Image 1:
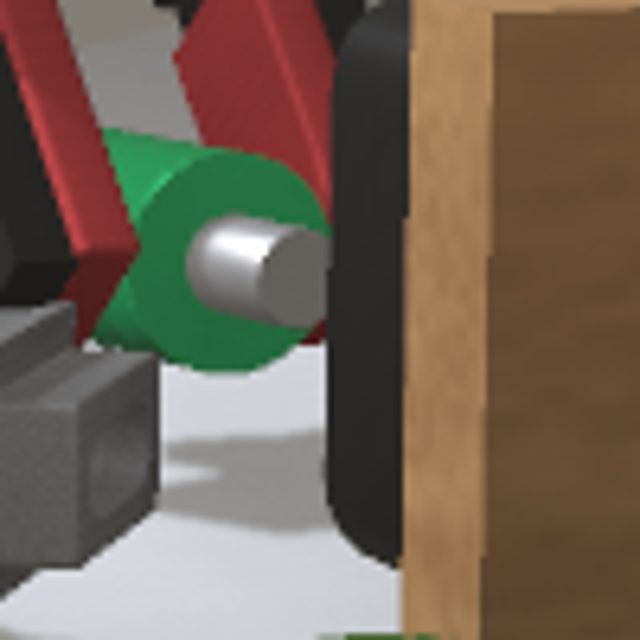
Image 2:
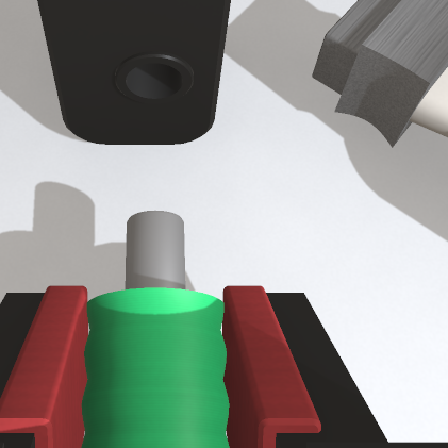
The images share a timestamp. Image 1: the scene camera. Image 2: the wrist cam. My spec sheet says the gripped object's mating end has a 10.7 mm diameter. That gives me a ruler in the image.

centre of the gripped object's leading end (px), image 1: (301, 279)
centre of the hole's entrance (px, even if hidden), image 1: (440, 293)
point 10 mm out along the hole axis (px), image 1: (393, 277)
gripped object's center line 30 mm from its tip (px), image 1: (175, 251)
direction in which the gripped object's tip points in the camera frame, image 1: [0.57, 0.09, -0.81]
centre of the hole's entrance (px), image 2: (154, 81)
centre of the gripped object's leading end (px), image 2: (155, 221)
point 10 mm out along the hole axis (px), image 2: (154, 121)
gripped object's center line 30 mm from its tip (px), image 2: (155, 391)
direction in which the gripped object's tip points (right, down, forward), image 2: [0.00, -0.88, 0.47]
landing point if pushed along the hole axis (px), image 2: (155, 91)
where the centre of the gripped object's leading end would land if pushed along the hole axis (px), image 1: (437, 326)
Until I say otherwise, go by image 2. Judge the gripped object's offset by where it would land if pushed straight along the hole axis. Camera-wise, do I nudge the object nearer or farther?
nearer
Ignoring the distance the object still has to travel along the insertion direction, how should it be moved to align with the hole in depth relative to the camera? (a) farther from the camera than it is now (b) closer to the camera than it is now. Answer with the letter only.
b
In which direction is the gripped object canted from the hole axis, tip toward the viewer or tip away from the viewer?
toward
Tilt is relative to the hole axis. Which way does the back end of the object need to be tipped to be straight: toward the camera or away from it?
The back end needs to be tipped toward the camera.
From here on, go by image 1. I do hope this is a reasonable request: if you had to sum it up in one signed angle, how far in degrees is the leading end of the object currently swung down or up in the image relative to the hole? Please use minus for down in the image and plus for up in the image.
+3.0°
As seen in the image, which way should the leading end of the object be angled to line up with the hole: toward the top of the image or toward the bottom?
bottom
